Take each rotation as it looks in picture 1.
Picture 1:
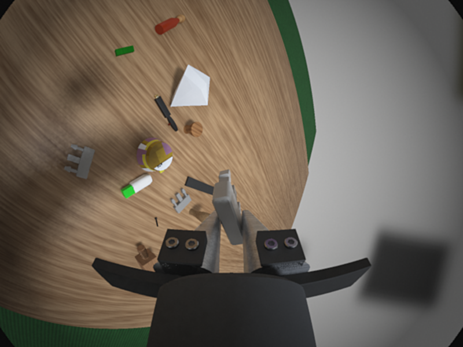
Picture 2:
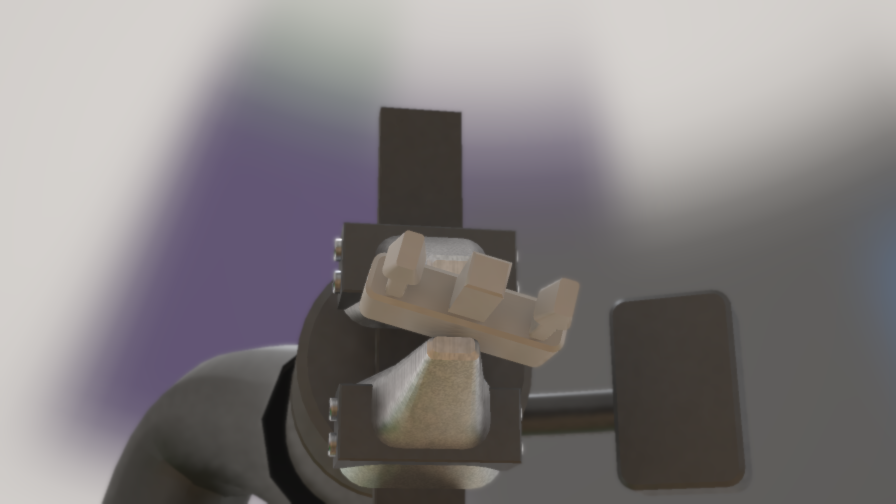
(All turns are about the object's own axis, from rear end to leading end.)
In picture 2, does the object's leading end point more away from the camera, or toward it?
toward
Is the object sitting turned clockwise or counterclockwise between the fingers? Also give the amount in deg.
counterclockwise, 15°
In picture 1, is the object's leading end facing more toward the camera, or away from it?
away
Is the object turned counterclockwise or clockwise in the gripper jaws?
counterclockwise
